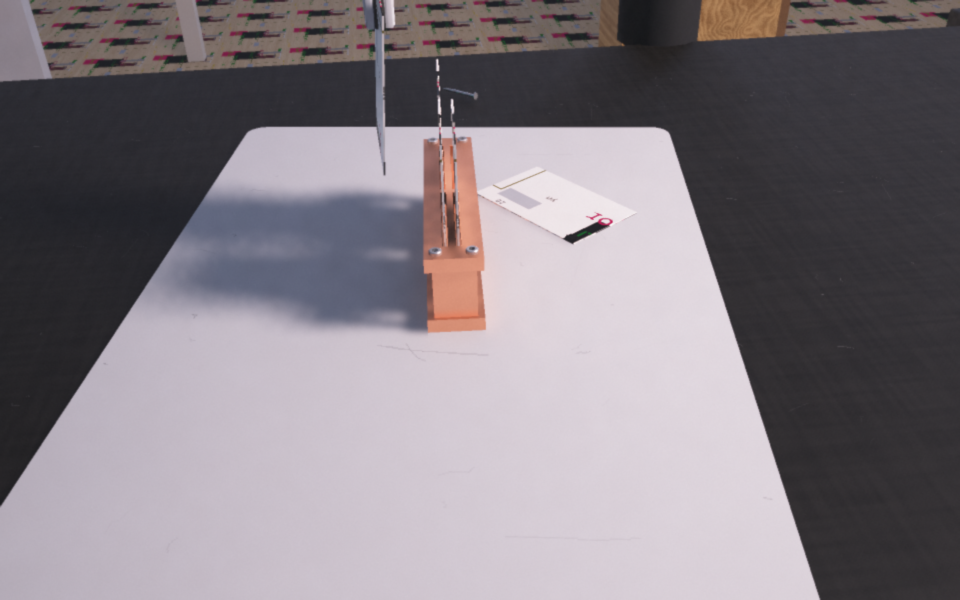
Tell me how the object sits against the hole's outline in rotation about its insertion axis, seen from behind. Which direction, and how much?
Counterclockwise, 6 degrees
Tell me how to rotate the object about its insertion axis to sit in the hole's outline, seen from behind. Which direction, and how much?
Clockwise, 6 degrees
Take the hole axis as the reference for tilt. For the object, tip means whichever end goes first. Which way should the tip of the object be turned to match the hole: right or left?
Right
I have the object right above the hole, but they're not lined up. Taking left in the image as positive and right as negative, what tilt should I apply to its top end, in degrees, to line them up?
4°
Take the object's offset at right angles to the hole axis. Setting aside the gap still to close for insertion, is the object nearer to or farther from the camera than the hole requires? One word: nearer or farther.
farther
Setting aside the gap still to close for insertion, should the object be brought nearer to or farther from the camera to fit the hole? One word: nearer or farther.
nearer
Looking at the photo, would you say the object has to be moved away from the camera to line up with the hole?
No
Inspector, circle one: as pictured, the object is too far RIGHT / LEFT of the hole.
Left
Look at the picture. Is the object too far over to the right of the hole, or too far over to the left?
left
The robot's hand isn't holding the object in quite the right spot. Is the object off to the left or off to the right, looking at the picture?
It's off to the left.
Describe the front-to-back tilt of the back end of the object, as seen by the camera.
Leaning toward the camera
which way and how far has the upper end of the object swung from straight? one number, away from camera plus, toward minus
-4°
